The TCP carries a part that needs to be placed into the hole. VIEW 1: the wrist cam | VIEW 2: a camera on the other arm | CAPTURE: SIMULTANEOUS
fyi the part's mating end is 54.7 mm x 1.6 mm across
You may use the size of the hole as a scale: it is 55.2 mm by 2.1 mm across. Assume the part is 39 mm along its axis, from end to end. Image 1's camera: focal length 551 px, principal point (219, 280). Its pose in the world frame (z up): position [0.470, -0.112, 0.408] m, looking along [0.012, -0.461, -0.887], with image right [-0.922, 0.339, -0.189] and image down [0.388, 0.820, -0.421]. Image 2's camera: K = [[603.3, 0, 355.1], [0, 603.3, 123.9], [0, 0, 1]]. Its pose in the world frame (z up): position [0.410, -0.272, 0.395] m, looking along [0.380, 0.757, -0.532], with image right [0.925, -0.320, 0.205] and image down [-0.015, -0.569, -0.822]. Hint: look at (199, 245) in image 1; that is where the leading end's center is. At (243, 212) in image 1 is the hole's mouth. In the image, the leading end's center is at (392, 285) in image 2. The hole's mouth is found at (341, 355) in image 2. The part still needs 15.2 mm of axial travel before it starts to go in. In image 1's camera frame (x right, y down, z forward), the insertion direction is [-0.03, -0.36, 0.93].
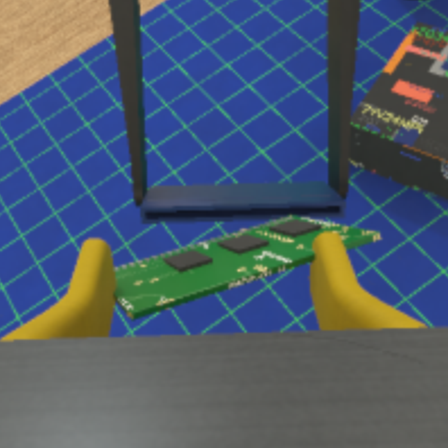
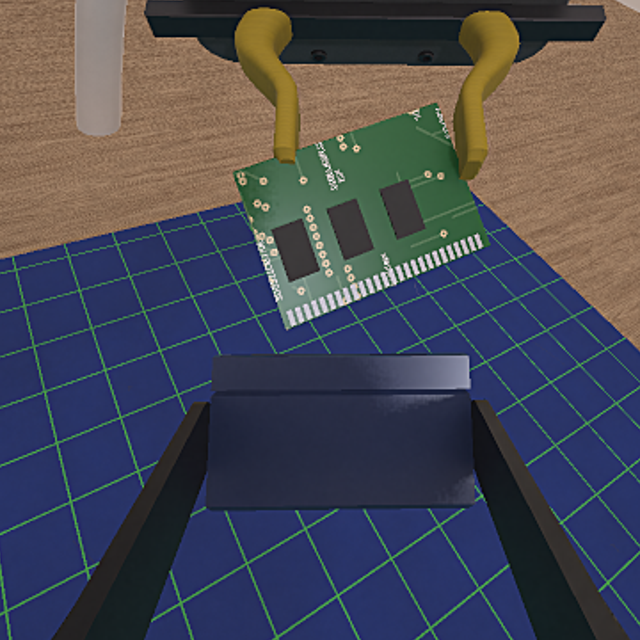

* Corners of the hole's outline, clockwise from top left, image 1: (146, 211), (340, 206), (339, 213), (146, 219)
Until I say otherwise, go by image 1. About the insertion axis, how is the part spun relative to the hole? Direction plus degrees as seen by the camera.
CCW 10°
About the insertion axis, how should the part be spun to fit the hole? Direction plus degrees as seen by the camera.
CW 10°
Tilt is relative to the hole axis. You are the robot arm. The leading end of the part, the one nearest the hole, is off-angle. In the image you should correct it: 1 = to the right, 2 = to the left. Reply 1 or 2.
1
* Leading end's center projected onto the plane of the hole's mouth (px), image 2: (393, 352)
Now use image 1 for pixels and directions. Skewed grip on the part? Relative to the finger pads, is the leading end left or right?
Left
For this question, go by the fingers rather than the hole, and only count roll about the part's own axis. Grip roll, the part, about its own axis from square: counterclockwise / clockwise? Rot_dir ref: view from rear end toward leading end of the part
Counterclockwise
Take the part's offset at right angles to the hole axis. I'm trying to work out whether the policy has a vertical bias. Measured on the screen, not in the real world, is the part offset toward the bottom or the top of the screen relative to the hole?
Bottom
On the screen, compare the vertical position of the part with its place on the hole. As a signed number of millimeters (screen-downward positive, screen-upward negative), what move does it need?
-5 mm
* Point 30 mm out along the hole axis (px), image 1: (252, 244)
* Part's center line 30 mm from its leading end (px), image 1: (246, 265)
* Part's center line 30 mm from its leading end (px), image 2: (350, 169)
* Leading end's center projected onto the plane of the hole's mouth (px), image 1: (200, 229)
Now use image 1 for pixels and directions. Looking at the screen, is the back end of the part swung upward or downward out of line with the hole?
upward
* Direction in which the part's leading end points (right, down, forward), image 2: [0.34, 0.94, -0.08]
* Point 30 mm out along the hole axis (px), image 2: (341, 223)
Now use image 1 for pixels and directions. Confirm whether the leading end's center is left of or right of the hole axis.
Left
